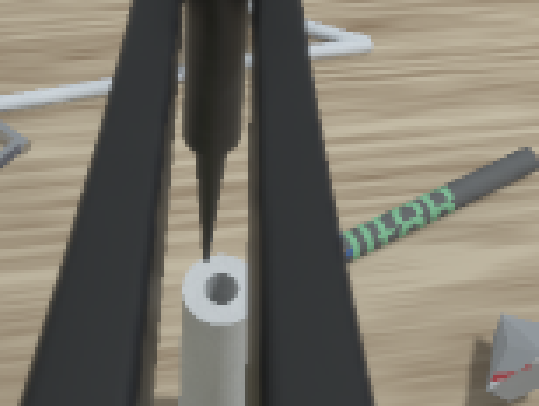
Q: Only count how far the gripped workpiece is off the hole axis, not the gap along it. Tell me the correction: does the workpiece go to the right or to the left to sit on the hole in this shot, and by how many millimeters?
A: To the right, 3.0 millimeters

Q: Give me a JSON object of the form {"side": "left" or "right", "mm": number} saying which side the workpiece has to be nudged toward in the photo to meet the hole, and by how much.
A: {"side": "right", "mm": 3.0}
